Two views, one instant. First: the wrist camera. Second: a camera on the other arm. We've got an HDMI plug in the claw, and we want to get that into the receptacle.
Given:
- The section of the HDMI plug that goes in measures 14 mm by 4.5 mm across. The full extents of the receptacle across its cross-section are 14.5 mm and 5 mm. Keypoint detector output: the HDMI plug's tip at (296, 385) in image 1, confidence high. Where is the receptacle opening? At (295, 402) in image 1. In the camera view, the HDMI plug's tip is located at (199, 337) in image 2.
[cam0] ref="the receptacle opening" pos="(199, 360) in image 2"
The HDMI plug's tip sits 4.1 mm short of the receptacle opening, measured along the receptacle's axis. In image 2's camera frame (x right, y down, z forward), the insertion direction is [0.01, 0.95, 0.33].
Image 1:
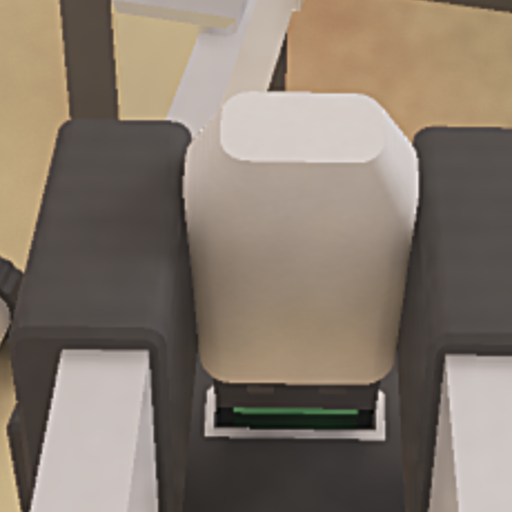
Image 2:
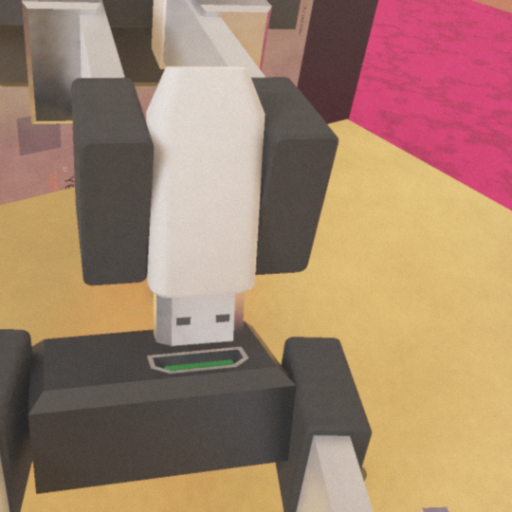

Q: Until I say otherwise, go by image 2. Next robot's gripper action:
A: It's lined up and straight, so guide it straight in.
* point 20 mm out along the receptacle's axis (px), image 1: (300, 308)
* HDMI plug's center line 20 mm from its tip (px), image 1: (299, 277)
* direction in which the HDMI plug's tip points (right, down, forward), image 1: [-0.04, 0.62, 0.79]
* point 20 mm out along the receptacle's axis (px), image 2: (199, 241)
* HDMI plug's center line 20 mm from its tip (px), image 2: (202, 217)
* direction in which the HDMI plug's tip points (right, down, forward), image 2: [-0.01, 0.93, 0.36]
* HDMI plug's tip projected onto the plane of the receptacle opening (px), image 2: (199, 360)
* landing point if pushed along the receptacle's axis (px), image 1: (295, 402)

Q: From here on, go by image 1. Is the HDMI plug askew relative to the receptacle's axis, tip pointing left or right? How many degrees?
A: 1 degree right

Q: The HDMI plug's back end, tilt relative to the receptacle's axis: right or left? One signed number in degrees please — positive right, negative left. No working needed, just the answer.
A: -1
